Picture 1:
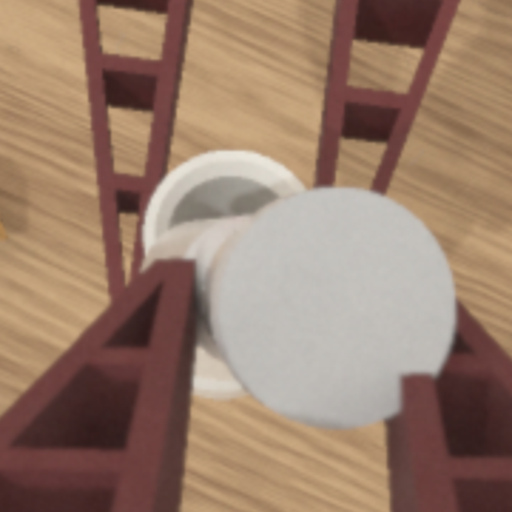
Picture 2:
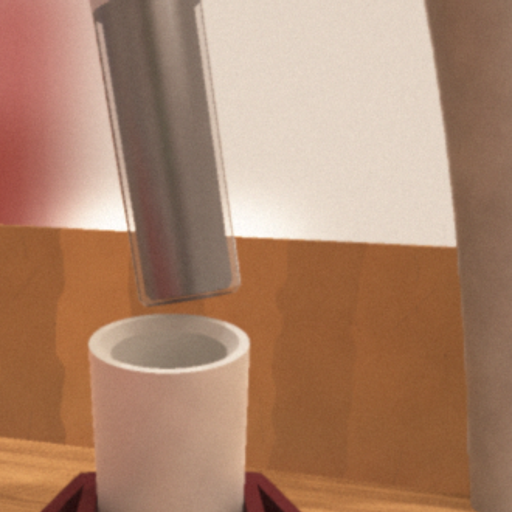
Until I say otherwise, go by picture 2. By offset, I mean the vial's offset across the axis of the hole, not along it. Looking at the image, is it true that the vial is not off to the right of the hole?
No
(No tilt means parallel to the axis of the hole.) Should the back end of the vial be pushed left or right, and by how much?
Right, 9°
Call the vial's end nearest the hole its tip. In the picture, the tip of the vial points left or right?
right
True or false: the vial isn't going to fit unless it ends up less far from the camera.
True
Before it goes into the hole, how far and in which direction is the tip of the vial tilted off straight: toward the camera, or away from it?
16° toward the camera
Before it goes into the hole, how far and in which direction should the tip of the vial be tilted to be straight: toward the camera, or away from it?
16° away from the camera
